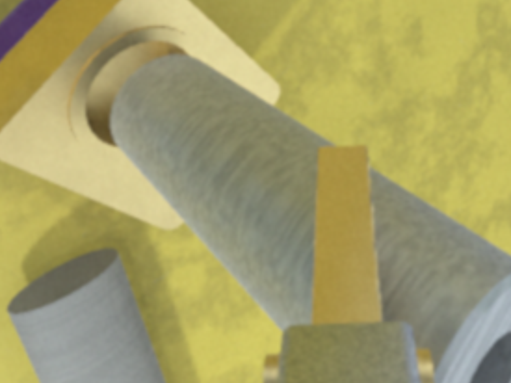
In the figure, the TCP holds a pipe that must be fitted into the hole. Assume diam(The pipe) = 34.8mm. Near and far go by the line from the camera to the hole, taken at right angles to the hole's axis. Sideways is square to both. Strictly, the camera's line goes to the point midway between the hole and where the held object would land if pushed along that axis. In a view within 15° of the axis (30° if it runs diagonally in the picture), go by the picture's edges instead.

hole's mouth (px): [144, 94]
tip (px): [168, 108]
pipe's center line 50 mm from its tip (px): [257, 183]
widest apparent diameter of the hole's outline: 123 px
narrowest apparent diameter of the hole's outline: 91 px
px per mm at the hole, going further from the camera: 2.5
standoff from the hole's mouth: 12 mm
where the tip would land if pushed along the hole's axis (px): [149, 92]
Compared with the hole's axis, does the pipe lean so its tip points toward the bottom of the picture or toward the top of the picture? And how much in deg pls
down, 0.6°
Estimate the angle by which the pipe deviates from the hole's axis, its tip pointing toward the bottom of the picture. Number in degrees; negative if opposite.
0.6
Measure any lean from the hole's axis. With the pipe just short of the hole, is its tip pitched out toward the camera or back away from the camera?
Back away from the camera
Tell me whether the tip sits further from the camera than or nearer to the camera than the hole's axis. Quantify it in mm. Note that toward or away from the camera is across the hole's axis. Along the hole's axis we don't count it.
further, 1 mm
